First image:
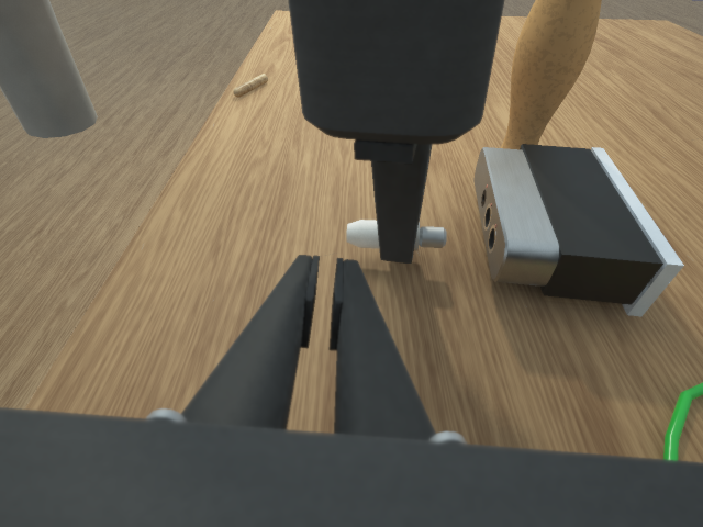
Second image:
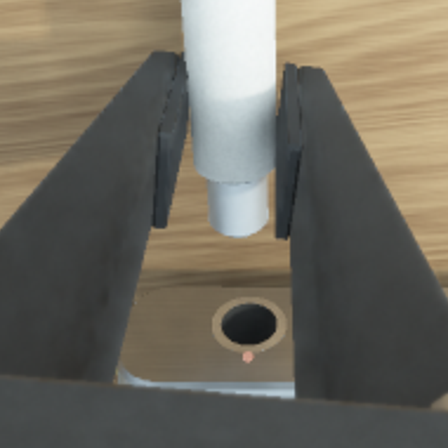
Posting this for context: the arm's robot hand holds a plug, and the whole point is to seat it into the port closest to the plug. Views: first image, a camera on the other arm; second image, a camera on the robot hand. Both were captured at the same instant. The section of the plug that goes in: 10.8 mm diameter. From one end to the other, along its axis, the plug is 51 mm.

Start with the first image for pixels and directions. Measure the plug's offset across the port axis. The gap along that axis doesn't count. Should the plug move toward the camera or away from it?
away

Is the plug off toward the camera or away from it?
toward

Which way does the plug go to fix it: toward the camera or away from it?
Away from the camera, 0.8 mm.

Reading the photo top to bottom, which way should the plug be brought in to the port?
Toward the top

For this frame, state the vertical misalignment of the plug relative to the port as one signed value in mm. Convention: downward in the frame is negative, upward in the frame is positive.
-1.8 mm

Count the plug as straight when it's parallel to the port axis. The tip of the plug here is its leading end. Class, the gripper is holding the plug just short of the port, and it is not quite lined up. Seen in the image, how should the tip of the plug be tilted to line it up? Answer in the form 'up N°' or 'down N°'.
down 3°

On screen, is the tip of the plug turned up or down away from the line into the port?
up
